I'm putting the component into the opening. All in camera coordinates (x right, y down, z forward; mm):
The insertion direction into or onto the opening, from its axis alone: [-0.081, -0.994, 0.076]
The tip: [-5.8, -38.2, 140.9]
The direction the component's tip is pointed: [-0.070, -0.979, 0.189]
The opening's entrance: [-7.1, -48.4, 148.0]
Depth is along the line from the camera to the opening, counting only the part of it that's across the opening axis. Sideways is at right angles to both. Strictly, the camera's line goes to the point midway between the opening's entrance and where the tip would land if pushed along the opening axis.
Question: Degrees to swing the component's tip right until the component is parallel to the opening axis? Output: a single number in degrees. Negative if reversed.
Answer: -0.7
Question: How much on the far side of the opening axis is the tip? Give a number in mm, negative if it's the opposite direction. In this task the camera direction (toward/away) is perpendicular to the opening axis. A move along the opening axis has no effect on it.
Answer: -6
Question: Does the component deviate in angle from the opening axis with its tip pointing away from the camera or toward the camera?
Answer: Away
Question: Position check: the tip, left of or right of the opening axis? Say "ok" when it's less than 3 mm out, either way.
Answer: ok
